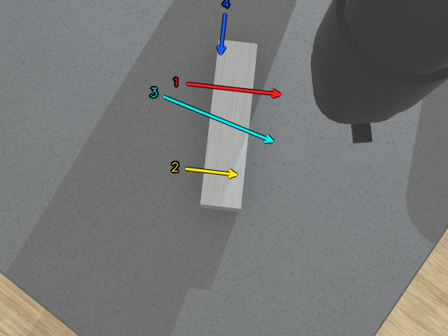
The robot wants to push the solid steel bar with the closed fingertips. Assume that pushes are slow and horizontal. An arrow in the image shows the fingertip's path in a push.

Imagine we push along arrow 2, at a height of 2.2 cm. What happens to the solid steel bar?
It slides, and turns counterclockwise by about 20° (seen from above).
